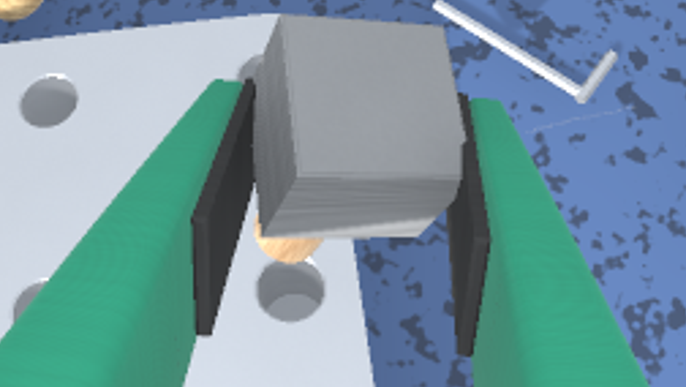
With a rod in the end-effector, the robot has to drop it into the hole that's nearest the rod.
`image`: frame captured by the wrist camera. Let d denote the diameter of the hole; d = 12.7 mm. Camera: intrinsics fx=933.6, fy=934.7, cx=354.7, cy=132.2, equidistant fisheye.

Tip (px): (287, 230)
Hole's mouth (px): (290, 287)
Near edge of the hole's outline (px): (293, 319)
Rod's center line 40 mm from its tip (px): (362, 116)
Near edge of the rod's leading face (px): (290, 262)
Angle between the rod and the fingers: 57°
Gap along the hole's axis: 22 mm
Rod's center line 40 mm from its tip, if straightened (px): (275, 102)
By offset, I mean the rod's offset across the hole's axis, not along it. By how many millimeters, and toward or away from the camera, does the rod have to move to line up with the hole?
2 mm toward the camera.
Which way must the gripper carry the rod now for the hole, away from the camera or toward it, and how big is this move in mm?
Toward the camera, 2 mm.
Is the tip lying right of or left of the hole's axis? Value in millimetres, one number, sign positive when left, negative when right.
-1
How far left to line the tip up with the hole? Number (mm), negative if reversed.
1
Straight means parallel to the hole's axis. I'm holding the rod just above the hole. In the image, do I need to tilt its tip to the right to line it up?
Yes
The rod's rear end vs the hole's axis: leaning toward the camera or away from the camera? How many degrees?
Toward, 3°
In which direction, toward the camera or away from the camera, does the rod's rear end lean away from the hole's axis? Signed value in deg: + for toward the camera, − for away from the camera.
3
